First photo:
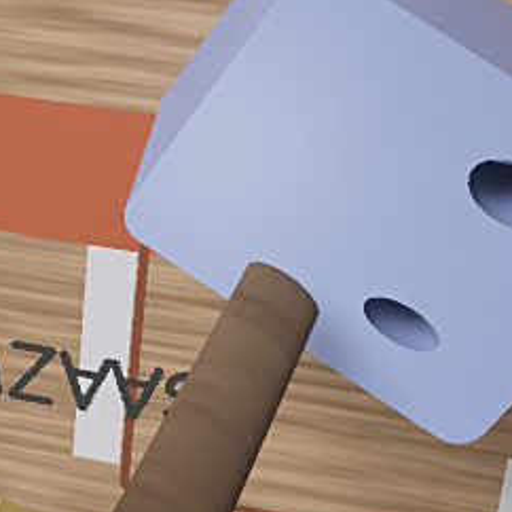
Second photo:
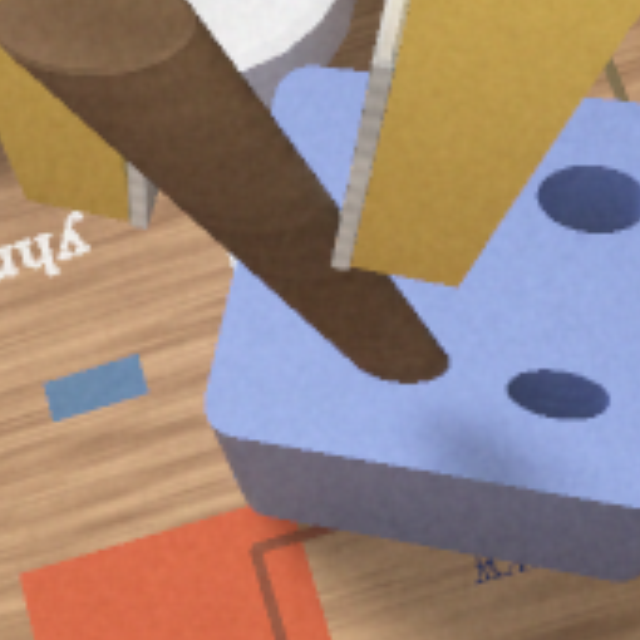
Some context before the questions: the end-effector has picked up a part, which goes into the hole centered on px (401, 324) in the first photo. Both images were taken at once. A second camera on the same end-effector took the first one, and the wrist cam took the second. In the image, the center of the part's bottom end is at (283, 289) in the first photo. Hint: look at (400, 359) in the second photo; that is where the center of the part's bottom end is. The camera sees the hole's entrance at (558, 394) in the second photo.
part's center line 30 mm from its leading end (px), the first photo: (204, 451)
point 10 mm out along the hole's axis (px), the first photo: (405, 370)
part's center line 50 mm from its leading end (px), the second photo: (261, 208)
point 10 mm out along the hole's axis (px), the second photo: (570, 360)
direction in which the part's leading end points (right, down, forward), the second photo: [0.34, 0.09, 0.94]
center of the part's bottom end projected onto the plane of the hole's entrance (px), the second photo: (400, 382)
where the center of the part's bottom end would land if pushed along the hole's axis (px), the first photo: (285, 261)

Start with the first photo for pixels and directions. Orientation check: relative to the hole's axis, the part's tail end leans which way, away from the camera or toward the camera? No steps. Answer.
away

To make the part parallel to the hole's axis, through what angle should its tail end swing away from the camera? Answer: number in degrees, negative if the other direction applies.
-4

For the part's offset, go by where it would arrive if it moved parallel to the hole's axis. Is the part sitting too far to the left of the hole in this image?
Yes

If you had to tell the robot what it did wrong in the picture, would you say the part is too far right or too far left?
I'd say it's too far left.

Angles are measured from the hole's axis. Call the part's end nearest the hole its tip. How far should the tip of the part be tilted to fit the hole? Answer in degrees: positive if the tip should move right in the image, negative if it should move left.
-12°

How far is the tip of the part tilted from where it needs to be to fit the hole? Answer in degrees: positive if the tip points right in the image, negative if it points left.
+12°

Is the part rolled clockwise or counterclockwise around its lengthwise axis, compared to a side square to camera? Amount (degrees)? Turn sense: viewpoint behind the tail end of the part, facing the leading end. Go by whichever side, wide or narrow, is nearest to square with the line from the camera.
clockwise, 12°

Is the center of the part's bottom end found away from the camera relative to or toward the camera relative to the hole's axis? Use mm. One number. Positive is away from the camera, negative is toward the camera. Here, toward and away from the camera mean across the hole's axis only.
-7.7

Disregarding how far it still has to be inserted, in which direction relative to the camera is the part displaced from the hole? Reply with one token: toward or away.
toward
